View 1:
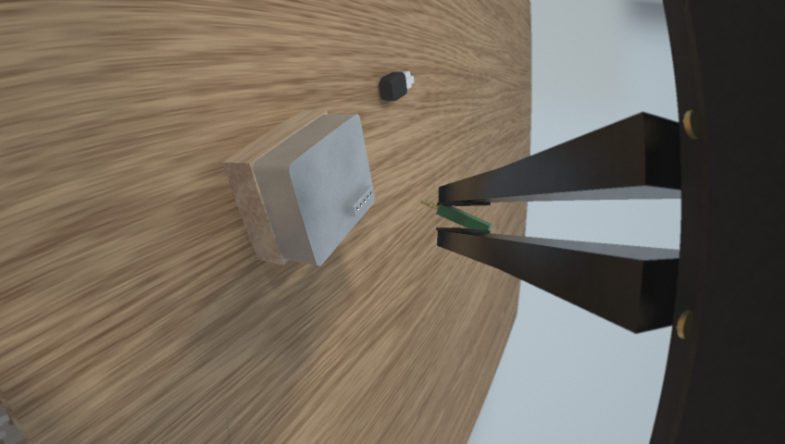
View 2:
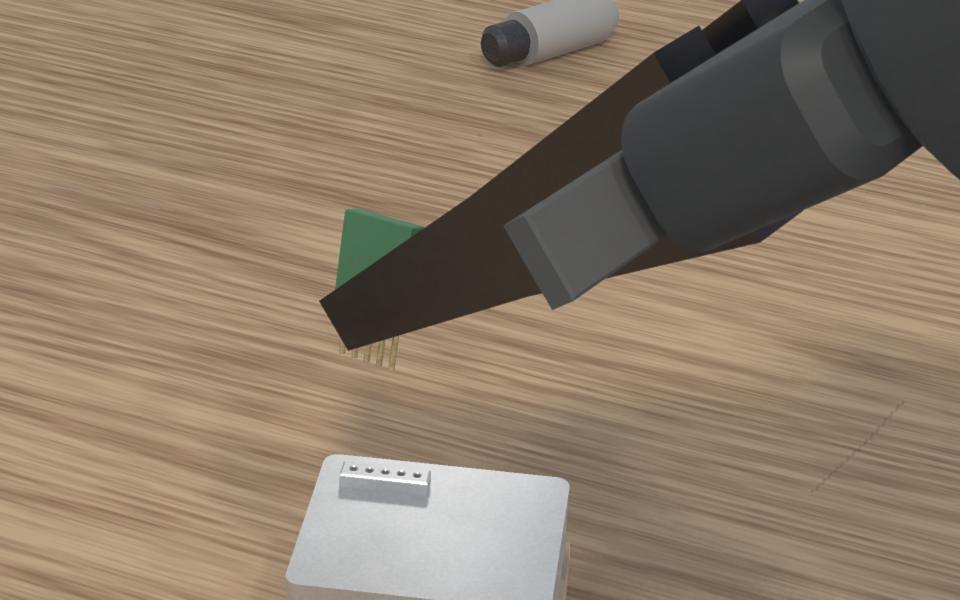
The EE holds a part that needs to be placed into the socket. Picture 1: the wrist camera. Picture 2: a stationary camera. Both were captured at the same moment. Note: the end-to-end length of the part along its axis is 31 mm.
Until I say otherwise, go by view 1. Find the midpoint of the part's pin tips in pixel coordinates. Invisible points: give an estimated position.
[424, 201]
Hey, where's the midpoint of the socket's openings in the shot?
[364, 200]
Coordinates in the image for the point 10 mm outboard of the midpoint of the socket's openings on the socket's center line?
[384, 202]
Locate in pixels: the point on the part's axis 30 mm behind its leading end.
[487, 229]
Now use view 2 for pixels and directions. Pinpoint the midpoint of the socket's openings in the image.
[385, 471]
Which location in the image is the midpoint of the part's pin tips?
[366, 361]
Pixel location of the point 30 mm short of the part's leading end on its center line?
[384, 222]
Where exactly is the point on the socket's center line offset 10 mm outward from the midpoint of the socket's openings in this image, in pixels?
[386, 433]
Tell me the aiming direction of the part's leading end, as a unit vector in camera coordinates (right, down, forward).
[-0.14, 0.97, 0.21]
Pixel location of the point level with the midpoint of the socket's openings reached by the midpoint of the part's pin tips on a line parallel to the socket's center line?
[364, 469]
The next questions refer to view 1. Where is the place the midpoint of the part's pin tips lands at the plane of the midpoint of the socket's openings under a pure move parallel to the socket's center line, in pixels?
[368, 195]
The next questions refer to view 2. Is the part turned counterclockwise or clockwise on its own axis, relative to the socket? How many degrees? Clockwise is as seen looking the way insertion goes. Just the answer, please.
clockwise, 33°
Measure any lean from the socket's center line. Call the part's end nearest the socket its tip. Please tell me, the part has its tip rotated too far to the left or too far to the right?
Too far to the left.
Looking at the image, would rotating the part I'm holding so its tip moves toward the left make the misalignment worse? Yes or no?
Yes
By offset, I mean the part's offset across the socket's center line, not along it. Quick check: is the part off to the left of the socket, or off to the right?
It's off to the left.
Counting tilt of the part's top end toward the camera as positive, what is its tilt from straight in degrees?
-18°
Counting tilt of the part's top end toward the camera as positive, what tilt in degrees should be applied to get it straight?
18°
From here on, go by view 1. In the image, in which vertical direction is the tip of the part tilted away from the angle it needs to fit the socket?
Up
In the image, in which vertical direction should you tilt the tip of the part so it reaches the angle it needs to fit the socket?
Down
